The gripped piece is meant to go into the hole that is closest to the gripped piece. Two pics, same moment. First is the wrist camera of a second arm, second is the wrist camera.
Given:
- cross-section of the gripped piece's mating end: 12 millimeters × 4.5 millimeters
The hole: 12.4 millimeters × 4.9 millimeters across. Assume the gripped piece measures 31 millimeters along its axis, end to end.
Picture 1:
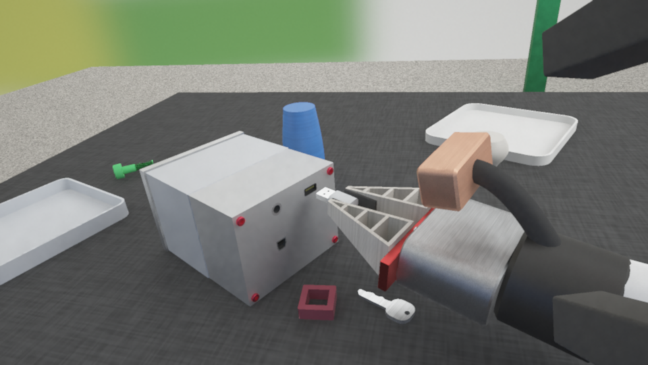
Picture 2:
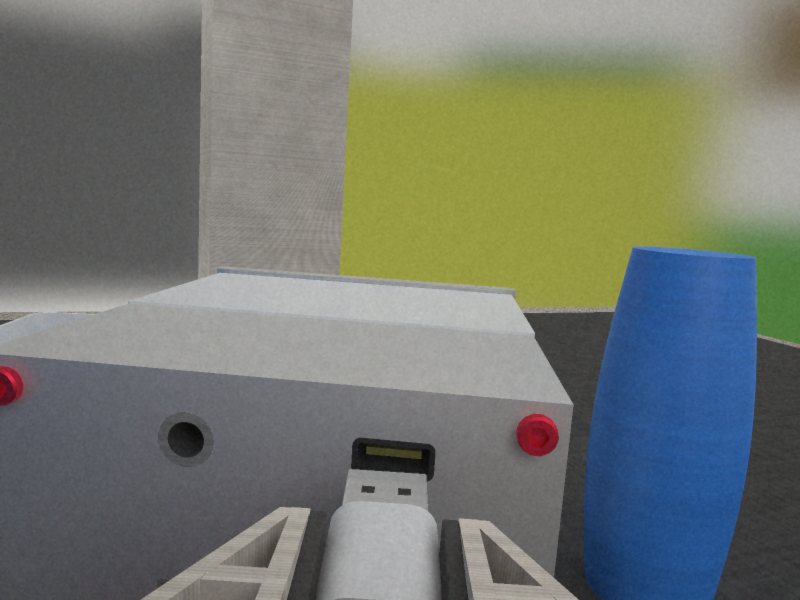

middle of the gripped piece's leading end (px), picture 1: (320, 192)
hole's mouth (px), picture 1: (310, 189)
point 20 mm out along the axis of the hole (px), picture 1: (329, 196)
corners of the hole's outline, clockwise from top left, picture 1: (304, 190), (315, 183), (316, 189), (305, 195)
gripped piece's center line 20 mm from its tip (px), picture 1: (341, 201)
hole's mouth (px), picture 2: (393, 459)
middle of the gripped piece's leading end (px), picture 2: (386, 483)
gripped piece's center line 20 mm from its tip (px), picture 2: (380, 568)
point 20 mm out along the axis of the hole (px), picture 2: (379, 516)
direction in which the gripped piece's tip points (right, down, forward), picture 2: [0.02, -0.24, 0.97]
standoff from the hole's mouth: 0.0110 m
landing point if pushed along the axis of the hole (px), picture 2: (393, 455)
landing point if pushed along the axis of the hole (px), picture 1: (310, 188)

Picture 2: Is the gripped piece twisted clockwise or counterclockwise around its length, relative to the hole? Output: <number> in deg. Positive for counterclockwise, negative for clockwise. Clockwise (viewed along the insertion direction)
0

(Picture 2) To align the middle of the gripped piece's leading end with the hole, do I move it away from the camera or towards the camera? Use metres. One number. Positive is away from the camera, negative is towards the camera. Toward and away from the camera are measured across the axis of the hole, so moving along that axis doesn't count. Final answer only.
0.0007

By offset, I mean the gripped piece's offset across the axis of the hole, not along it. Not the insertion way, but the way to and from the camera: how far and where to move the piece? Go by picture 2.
0.7 mm farther from the camera

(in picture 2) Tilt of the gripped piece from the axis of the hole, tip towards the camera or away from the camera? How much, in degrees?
towards, 4 deg

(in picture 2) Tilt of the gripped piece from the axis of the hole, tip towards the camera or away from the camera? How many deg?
towards, 4 deg

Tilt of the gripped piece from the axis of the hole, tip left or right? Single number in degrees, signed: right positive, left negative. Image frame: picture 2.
-5

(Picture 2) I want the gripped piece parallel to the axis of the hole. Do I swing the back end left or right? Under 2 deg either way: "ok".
left

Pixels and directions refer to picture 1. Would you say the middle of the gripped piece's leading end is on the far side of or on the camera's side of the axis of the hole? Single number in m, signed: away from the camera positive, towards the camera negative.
-0.0004
